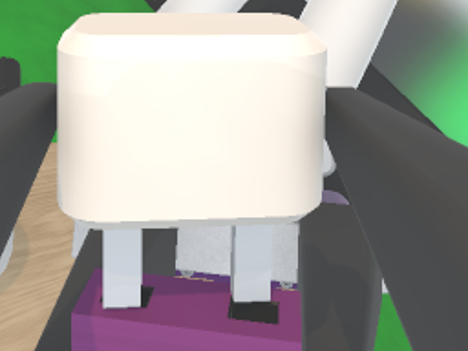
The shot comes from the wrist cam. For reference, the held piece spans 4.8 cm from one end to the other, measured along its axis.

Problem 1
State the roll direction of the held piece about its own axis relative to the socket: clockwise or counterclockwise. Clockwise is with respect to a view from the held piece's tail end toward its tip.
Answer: Counterclockwise

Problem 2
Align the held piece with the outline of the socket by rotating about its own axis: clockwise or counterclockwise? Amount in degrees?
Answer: 15 degrees clockwise

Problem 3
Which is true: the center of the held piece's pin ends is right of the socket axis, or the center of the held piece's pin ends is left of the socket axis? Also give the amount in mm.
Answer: 0.5 mm left

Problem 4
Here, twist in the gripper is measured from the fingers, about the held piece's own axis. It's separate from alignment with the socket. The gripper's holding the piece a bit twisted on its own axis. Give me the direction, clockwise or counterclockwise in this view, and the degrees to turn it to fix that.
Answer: Clockwise, 6°

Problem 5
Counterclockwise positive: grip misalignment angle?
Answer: +6°

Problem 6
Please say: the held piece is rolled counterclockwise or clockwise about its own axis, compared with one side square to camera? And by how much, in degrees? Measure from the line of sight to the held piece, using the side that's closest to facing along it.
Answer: 6 degrees counterclockwise

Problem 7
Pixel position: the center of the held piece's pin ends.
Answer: (186, 299)

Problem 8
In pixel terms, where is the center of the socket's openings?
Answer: (189, 302)

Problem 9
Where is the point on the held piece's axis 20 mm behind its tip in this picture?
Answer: (188, 187)

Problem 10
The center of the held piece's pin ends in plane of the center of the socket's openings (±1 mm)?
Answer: Yes

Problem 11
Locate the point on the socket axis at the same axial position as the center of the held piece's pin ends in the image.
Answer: (189, 298)

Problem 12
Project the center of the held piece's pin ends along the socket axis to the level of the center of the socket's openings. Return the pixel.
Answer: (186, 302)

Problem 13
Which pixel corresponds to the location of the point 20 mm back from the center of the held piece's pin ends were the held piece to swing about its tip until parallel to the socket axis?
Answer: (188, 187)
